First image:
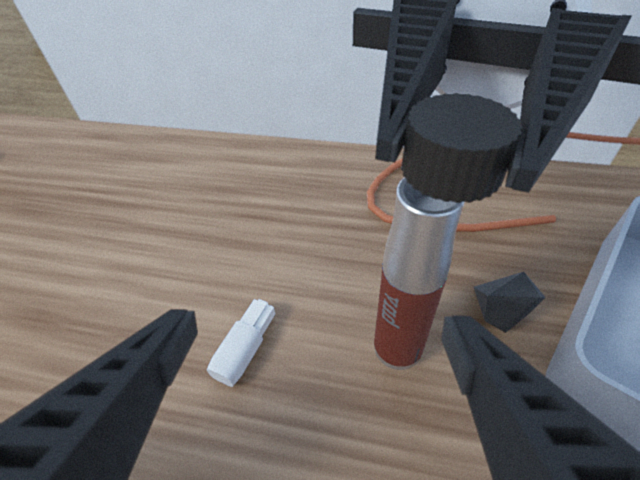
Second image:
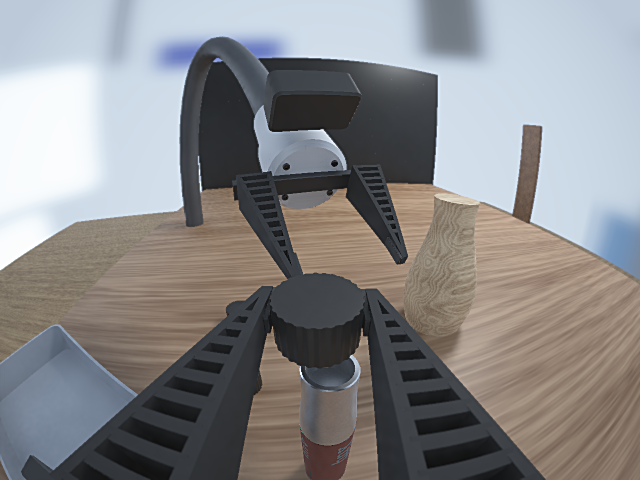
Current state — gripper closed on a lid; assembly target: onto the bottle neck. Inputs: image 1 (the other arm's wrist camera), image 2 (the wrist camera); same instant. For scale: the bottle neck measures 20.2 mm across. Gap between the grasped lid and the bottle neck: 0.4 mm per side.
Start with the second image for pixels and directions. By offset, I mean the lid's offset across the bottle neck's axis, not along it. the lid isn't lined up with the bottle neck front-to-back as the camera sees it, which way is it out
back, away from the camera

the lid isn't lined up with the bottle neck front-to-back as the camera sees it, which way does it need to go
forward, toward the camera

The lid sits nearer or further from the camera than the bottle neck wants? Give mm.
Further, 3.2 mm.

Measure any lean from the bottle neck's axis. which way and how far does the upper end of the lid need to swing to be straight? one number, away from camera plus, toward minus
+2°

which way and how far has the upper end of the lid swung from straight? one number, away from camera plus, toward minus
-2°

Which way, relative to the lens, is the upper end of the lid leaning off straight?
Toward the lens

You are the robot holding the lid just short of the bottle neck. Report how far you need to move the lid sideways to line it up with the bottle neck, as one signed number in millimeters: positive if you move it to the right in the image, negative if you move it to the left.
+4.3 mm

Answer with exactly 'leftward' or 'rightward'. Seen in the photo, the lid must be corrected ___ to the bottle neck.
rightward

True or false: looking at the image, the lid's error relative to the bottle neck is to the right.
False
